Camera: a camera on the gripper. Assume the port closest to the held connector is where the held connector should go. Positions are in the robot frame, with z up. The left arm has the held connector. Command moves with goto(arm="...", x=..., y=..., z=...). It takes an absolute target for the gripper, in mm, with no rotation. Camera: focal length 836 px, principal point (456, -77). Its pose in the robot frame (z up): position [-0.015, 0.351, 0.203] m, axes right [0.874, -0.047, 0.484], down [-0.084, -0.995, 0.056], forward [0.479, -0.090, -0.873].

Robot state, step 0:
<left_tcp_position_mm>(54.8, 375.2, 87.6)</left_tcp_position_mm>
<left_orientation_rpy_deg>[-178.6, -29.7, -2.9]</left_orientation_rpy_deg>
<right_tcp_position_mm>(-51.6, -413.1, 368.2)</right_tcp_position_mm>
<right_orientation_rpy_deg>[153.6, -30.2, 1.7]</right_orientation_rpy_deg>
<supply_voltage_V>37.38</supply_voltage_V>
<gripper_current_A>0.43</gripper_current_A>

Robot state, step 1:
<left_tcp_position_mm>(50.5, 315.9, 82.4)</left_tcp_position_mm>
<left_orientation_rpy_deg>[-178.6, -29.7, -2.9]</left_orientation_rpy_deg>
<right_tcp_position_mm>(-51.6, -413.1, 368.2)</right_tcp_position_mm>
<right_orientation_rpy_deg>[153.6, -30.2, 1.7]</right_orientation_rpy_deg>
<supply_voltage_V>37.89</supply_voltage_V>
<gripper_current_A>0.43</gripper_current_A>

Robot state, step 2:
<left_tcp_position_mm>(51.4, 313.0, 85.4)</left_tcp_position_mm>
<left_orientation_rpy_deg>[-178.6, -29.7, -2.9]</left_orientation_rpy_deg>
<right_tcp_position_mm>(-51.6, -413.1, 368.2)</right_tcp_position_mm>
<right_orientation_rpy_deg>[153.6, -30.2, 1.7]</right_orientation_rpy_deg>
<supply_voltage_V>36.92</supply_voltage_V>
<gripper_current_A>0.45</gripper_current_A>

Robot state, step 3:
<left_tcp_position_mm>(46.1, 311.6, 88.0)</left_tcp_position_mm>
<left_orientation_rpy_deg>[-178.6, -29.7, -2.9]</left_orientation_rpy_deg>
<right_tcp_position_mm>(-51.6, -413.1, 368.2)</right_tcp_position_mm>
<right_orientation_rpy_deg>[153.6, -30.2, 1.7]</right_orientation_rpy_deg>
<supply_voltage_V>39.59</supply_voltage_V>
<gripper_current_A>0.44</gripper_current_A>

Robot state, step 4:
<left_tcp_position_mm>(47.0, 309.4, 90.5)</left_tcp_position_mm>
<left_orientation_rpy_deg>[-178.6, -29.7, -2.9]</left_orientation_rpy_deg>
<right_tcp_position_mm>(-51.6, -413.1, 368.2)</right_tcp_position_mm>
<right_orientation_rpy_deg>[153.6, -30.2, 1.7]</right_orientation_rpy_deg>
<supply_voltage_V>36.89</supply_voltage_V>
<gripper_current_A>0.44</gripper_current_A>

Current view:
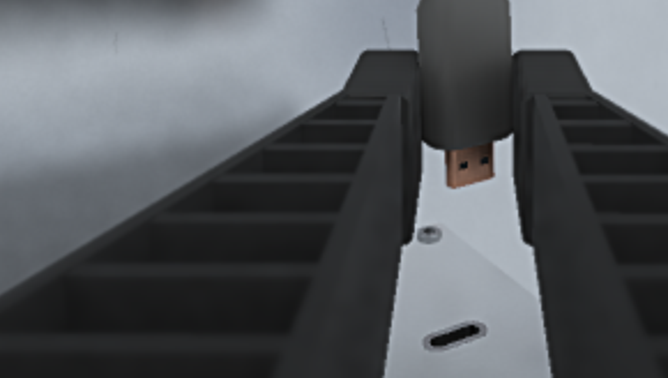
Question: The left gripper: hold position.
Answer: goto(arm="left", x=47.0, y=309.4, z=90.5)
